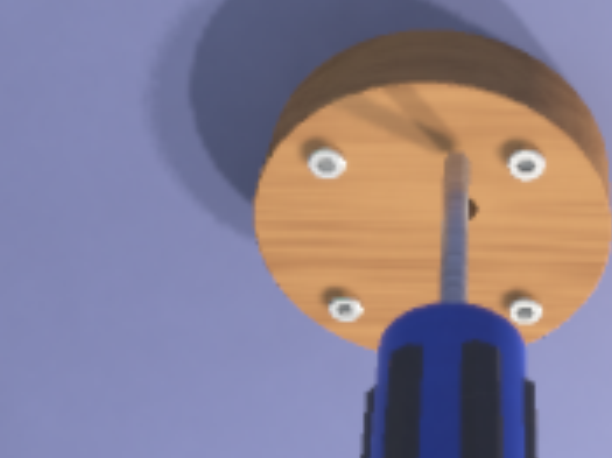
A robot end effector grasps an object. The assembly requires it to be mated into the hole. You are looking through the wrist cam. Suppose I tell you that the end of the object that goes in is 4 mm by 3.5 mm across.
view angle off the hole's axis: 38°
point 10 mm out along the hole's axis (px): [458, 247]

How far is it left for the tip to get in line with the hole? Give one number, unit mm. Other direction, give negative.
-2

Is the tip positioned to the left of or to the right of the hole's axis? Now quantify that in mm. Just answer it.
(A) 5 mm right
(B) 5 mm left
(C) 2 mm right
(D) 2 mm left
D
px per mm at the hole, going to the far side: 4.8
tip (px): [456, 159]

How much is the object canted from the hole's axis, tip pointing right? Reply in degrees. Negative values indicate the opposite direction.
-3

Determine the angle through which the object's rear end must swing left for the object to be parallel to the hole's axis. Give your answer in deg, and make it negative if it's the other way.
3
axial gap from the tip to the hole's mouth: 2 mm
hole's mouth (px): [462, 208]
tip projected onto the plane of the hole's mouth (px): [457, 153]
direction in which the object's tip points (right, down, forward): [0.01, -0.77, 0.64]

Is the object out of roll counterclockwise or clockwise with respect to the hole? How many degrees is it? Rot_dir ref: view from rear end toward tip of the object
Unclear from this view: somewhere between 23° clockwise and 19° counterclockwise. A closer look or another angle would help.

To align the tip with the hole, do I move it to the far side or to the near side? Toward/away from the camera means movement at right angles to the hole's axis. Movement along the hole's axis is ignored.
far side

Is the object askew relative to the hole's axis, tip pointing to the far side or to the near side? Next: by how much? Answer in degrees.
near side, 2°

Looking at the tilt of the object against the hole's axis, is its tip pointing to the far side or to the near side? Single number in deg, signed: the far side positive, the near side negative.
-2
